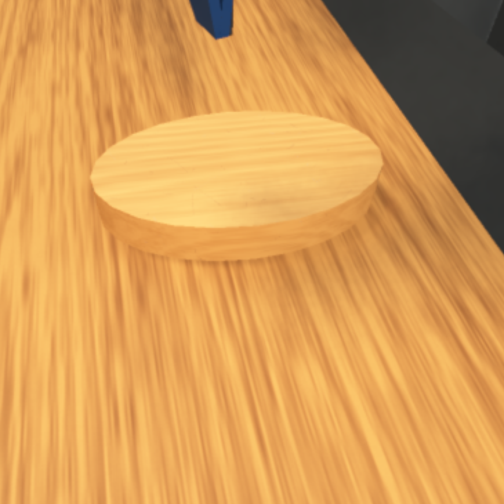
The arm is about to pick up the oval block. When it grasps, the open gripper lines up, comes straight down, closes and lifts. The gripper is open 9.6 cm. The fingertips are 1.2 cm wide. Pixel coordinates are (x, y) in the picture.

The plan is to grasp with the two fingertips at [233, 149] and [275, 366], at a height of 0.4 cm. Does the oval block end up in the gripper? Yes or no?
No
